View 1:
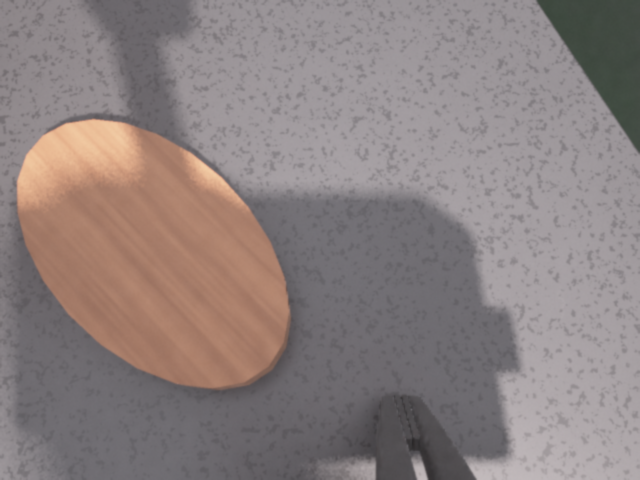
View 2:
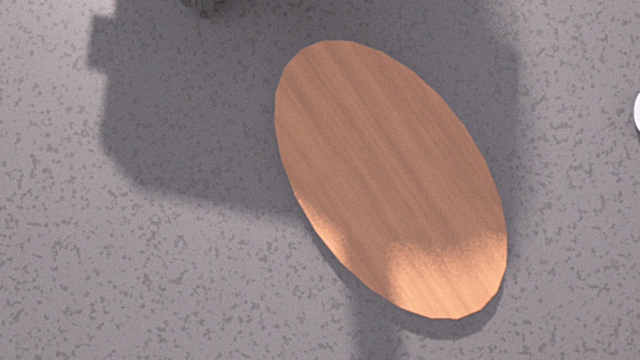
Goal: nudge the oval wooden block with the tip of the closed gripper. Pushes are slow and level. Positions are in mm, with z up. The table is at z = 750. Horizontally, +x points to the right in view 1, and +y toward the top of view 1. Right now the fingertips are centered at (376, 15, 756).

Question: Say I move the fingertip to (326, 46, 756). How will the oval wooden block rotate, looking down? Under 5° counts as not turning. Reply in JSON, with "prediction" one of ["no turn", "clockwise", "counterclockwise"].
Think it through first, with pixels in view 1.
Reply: The push goes from (400, 400) to (239, 301).
In view 1, it goes mostly left.
The center of mass is at (153, 248).
The push's line passes through the center of mass.
Pushing left, through the center of mass, slides it with almost no turn.
Answer: {"prediction": "no turn"}
